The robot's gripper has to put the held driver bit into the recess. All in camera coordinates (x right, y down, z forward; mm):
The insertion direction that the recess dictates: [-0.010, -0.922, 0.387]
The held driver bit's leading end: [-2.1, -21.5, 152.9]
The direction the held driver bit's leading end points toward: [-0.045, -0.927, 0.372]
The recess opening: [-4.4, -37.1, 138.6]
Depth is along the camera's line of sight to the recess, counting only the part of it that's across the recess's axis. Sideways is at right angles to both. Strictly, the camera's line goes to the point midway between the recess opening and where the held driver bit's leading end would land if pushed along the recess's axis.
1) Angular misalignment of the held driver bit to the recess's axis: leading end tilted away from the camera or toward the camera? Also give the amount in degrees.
toward, 1 degree
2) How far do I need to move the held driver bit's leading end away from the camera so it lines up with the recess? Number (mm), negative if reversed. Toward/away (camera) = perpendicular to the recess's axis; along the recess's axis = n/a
-19.2
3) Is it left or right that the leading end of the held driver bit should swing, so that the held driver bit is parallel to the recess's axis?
right
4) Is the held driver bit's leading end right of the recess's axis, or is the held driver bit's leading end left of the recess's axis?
right
